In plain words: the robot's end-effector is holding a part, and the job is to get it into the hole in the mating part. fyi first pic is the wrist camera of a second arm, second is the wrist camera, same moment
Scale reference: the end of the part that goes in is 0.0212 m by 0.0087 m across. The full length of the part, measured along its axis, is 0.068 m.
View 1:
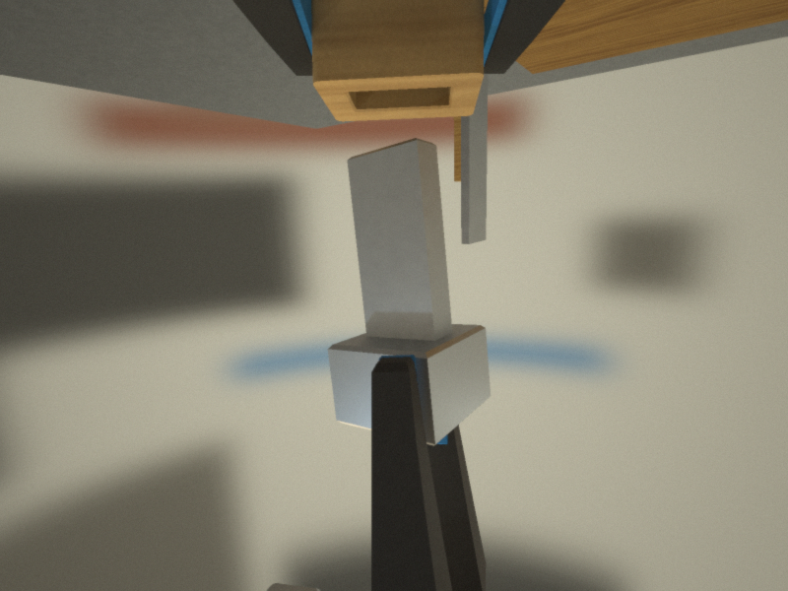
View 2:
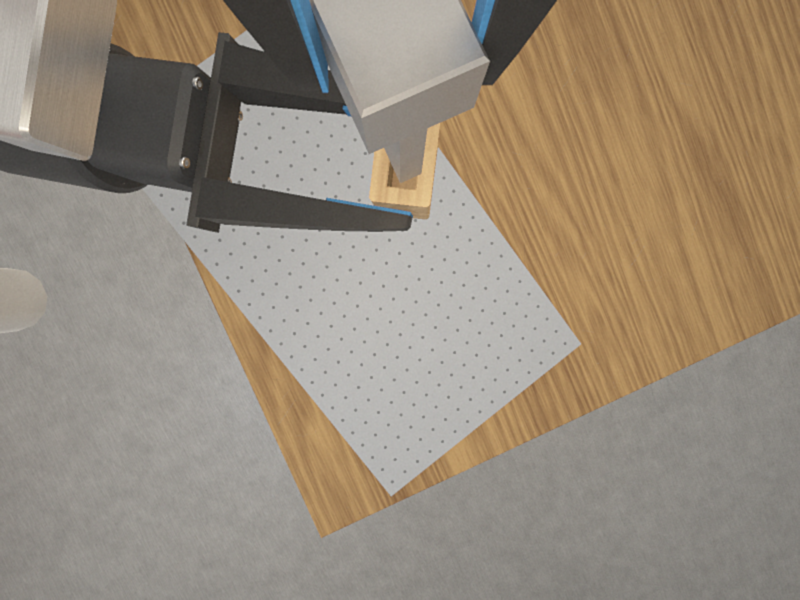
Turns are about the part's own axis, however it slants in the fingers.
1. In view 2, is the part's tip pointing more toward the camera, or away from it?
Away
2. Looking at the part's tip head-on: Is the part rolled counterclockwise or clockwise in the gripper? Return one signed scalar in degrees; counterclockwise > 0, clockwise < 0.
-22.8
